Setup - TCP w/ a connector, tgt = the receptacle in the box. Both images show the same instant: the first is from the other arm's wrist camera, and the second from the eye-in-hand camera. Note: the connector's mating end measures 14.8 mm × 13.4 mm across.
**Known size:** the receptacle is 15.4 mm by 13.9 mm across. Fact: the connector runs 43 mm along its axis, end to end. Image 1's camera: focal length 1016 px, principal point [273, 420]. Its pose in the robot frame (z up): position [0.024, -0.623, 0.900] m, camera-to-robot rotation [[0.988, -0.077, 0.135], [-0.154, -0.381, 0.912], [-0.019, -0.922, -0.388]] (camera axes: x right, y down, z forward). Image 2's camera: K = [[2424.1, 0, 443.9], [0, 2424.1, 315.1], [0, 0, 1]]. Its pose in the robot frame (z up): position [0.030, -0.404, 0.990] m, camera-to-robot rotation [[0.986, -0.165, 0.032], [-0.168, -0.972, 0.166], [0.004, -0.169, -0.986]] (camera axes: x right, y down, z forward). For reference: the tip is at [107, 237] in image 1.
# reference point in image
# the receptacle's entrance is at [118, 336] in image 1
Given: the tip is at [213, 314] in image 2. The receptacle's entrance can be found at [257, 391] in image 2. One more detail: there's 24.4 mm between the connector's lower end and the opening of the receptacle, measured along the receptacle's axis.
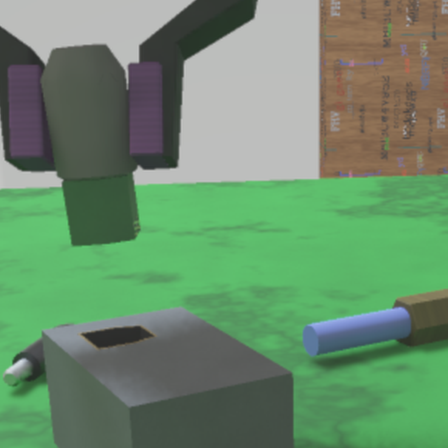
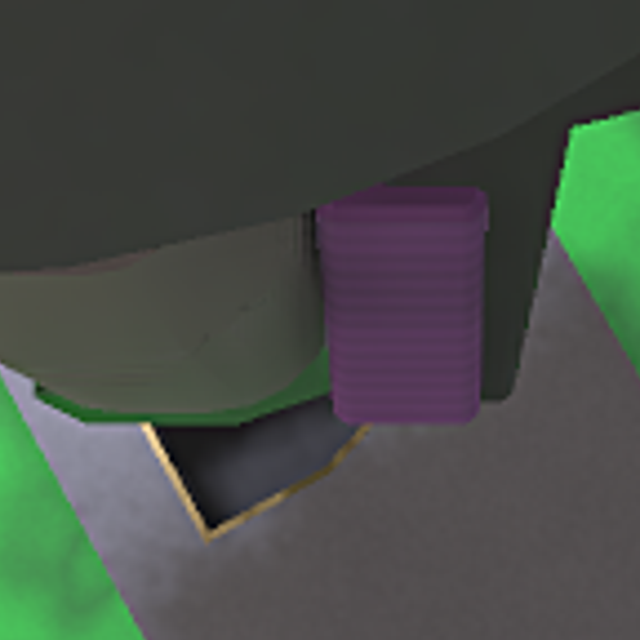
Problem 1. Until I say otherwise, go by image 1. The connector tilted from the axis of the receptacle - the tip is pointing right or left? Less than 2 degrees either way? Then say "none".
Right

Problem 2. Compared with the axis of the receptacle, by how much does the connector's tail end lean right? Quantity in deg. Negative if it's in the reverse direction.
-4

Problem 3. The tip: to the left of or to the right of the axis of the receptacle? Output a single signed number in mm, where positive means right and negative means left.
-0.6

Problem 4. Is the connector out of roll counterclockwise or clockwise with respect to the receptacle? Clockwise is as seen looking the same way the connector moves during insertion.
Clockwise

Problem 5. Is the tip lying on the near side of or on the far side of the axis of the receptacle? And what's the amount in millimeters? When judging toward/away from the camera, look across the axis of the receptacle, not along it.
1.4 mm to the far side

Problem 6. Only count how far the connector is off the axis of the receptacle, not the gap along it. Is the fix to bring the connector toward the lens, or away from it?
Toward the lens, 1.4 mm.
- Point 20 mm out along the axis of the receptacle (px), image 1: [112, 256]
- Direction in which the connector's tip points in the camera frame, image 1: [0.08, 0.91, 0.40]
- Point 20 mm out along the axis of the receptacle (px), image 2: [234, 346]
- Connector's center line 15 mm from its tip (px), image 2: [171, 272]
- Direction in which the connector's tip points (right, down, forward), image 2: [0.06, 0.15, 0.99]
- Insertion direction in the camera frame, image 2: [0.00, 0.17, 0.99]
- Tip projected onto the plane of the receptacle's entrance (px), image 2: [245, 373]
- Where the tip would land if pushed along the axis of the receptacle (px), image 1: [115, 334]
